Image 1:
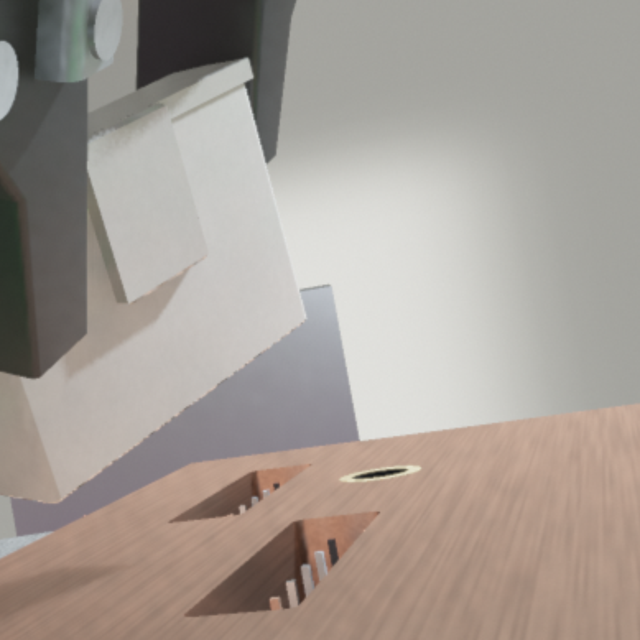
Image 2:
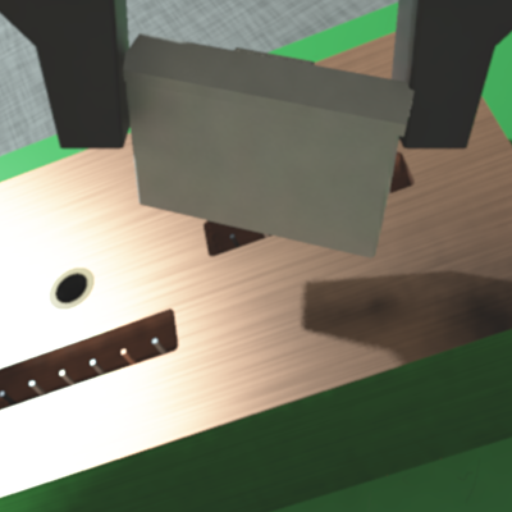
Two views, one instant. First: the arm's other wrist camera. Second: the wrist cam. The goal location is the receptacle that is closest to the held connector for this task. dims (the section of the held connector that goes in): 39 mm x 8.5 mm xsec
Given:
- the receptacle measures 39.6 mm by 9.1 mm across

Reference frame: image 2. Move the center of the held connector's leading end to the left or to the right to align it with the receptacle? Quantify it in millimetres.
7.8 mm right

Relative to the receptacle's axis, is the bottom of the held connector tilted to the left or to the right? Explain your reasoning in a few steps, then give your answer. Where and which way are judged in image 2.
Bottom at (259, 213)
20 mm back along its center line: (262, 118)
If it were straight, that would be at (216, 129)
The difference has a component of 46.0 px to the right
At about 6.92 px/mm, that's 46.0 / 6.92 = 6.6 mm
Its back end leans asin(6.6 / 20) = 19° that way, so its bottom points to the left
Answer: left

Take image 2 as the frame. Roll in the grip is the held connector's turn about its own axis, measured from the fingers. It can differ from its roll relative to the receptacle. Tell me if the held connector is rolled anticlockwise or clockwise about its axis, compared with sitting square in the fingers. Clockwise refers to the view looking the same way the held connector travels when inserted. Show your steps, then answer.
Across its bottom, its midline runs from (146, 187) to (378, 240)
Square in the fingers, that would run from (138, 213) to (379, 213)
So it's rolled about 17° clockwise
Answer: clockwise

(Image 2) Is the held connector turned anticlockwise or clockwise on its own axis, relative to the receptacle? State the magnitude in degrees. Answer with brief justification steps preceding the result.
Across its bottom, its midline runs from (146, 187) to (378, 240)
Matched to the receptacle, that would run from (138, 227) to (375, 199)
So it's rolled about 26° clockwise
Answer: 26° clockwise

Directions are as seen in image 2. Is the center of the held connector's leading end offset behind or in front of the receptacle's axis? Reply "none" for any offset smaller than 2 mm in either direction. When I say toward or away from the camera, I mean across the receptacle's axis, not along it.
in front

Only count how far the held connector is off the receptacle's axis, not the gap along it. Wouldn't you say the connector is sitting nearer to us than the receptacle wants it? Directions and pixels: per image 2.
Yes

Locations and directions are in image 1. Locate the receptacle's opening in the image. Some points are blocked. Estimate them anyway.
(295, 556)

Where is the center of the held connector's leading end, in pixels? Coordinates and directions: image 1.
(162, 401)

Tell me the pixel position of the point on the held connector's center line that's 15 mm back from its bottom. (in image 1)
(118, 257)

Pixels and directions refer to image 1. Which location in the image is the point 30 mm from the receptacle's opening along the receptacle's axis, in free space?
(235, 223)

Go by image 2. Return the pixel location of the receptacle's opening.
(305, 204)

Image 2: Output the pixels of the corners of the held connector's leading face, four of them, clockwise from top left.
(155, 170), (383, 221), (374, 260), (137, 205)

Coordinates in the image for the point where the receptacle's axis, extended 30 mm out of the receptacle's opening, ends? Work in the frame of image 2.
(254, 87)

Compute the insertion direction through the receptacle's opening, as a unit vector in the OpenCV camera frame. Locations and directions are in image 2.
[0.33, 0.64, 0.70]

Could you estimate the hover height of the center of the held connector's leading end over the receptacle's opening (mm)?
15.0

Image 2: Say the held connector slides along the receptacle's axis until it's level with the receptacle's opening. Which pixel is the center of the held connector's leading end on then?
(285, 265)

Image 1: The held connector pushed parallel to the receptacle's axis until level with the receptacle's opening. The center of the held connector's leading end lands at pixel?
(189, 554)

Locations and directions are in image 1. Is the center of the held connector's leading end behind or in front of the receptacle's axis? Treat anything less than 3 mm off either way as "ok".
behind

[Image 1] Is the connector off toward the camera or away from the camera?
away from the camera
